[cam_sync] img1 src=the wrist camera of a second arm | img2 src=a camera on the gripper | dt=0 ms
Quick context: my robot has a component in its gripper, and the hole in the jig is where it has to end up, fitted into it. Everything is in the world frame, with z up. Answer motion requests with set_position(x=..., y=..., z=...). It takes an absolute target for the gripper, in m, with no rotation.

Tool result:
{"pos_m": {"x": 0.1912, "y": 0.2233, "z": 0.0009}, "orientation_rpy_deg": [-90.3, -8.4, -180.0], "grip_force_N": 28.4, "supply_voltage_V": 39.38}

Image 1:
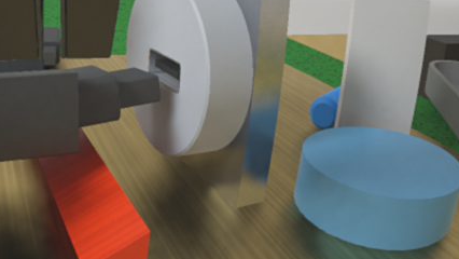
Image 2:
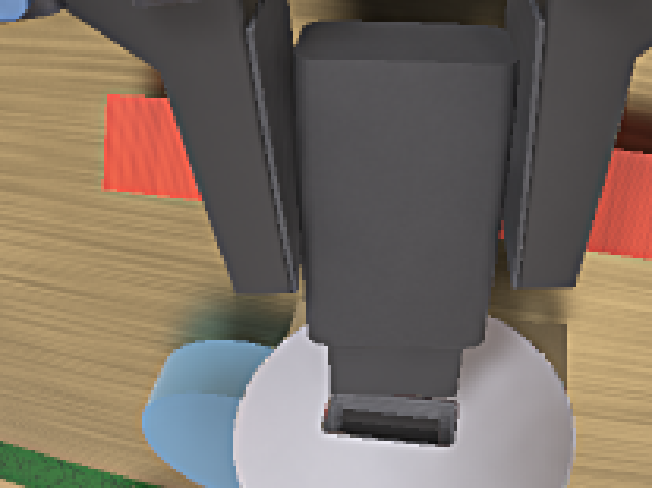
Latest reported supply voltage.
39.38 V
